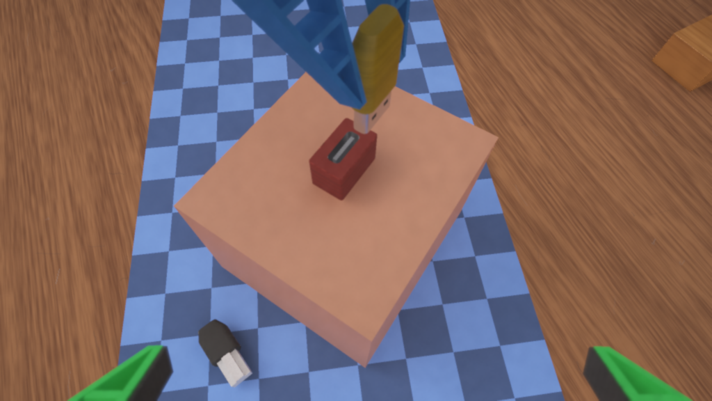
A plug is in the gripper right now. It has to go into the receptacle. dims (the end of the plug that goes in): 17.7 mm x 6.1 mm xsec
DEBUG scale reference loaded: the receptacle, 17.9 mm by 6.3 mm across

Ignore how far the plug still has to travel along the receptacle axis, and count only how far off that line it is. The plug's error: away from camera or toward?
Toward the camera.
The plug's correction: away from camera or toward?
Away from the camera.
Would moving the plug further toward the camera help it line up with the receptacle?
No
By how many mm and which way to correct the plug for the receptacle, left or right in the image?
11 mm left
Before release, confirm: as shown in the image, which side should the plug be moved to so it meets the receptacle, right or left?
Left
